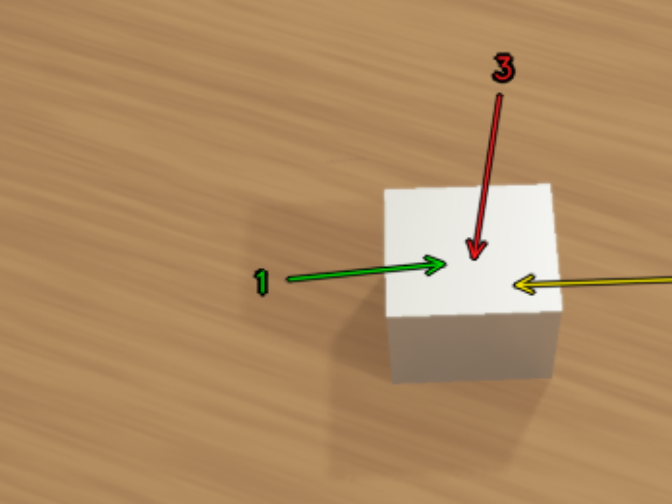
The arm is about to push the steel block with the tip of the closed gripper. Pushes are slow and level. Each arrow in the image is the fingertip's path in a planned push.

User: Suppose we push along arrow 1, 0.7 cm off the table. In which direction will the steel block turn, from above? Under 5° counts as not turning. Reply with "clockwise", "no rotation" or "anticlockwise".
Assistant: clockwise

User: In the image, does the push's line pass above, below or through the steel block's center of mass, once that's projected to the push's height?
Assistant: Above it

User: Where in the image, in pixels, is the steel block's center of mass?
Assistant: (469, 285)

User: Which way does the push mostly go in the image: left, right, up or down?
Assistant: right

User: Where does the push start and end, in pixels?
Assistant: From (288, 279) to (442, 263)
